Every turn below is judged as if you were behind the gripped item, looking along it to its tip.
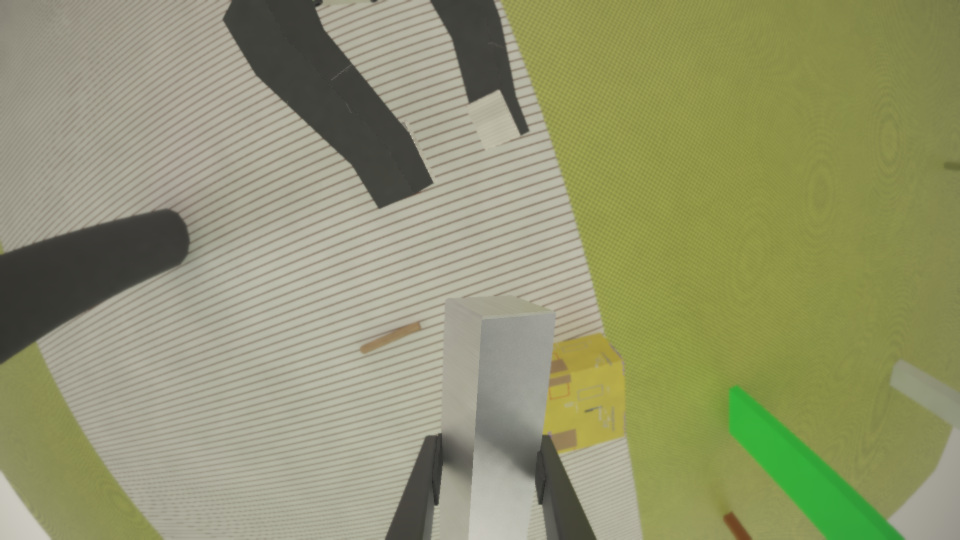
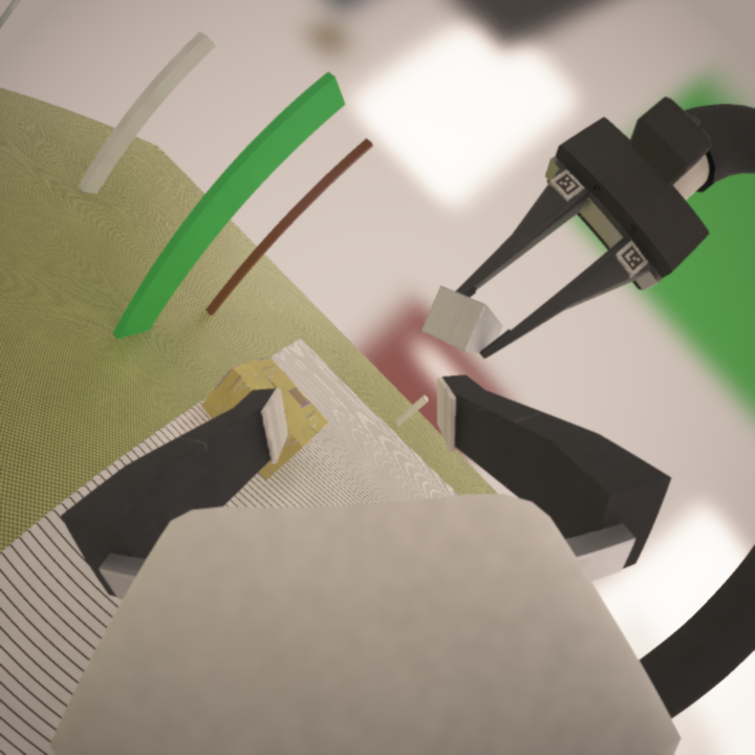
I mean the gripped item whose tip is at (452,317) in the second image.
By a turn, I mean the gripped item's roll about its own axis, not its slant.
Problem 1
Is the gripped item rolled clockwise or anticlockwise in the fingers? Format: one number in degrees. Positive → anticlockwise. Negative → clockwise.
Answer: -27.6
